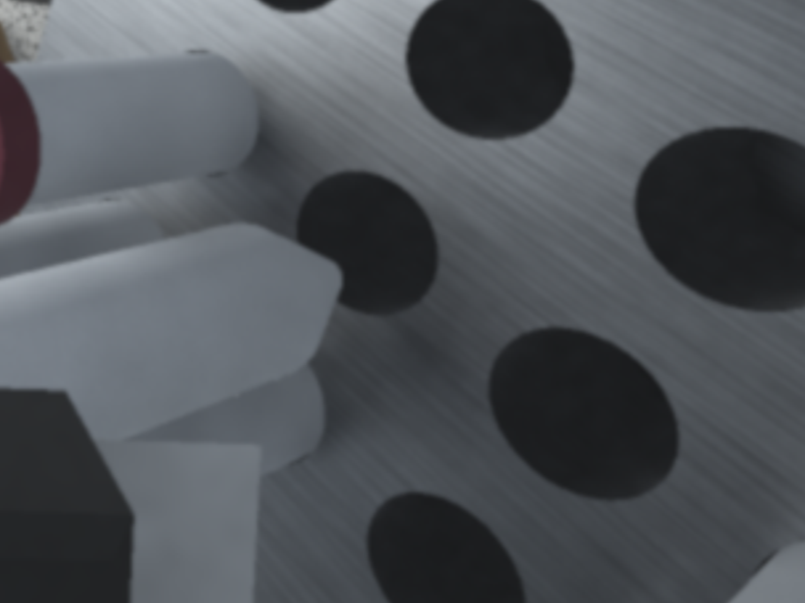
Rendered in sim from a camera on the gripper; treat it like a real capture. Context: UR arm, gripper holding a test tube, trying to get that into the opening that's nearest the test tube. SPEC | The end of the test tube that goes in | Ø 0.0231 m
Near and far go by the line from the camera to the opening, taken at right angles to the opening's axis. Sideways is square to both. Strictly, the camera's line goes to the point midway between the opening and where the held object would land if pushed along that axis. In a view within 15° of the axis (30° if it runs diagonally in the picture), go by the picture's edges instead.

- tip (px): [325, 276]
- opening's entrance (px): [363, 242]
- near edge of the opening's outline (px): [431, 222]
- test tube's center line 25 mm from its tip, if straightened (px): [237, 301]
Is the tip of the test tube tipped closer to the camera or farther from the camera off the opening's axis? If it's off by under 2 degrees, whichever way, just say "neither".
neither
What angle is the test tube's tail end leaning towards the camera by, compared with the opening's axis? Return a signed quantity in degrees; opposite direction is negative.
-0.9
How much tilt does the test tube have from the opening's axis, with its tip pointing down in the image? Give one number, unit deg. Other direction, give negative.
-0.6
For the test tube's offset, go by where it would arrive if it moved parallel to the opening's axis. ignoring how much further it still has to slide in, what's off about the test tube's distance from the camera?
it's too far
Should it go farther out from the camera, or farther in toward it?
Farther in toward the camera, 4.7 mm.
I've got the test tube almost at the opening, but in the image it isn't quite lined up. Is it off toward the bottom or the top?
bottom
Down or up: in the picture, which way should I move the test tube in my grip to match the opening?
up
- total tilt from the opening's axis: 1.1 degrees
